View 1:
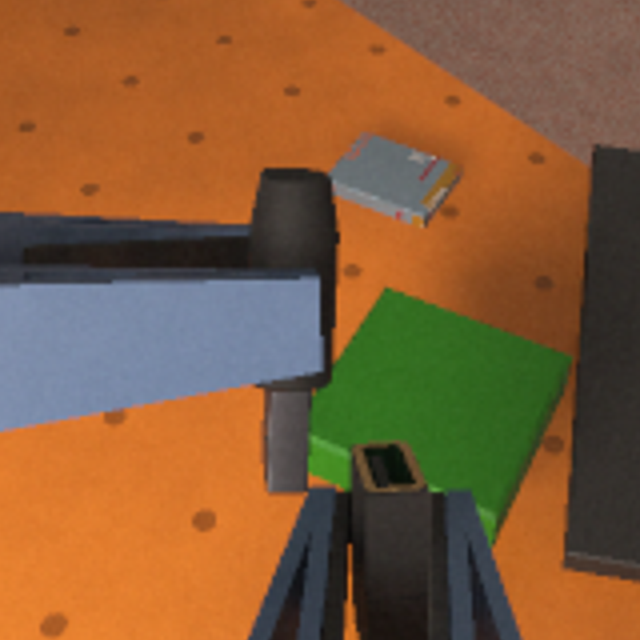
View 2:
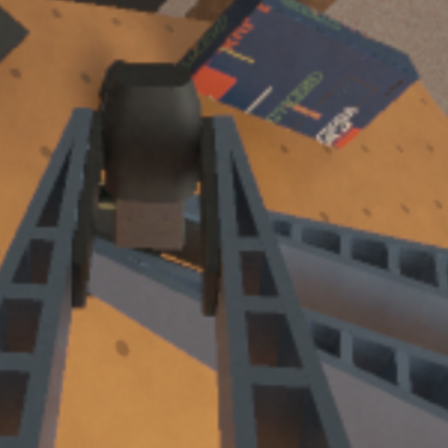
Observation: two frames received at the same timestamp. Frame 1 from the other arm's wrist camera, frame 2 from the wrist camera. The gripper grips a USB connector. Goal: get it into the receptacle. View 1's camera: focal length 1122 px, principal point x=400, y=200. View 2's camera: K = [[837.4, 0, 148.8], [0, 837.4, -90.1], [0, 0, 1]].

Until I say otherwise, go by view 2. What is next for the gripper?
Tilt the USB connector's back end 4° towards the camera, pivoting on its tip. Move the USB connector 0.005 m left and 0.013 m away from the camera. Then push it straight in.

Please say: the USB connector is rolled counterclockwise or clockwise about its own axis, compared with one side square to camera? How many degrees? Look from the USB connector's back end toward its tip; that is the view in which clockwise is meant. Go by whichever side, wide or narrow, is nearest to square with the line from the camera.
1° clockwise
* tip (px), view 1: x=283, y=473
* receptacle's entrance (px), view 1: x=388, y=465
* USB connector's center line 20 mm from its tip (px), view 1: x=290, y=302
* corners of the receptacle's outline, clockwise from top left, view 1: x=361, y=447, x=399, y=444, x=416, y=484, x=375, y=488
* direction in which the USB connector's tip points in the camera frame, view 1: [-0.05, 0.99, 0.14]
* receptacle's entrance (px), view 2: x=125, y=195
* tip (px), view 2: x=149, y=240
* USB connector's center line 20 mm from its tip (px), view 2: x=151, y=147
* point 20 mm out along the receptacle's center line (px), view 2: x=127, y=113
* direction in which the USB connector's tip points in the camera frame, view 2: [-0.02, 0.93, 0.36]
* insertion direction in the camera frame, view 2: [-0.04, 0.90, 0.43]
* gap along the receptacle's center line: 0.002 m
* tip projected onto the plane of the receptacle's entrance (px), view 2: x=148, y=249
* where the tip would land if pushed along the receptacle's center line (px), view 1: x=284, y=491

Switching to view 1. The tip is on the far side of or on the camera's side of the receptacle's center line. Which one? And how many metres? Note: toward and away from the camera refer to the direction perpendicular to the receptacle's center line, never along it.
0.006 m to the camera's side

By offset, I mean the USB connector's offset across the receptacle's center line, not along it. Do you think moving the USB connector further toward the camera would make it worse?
Yes
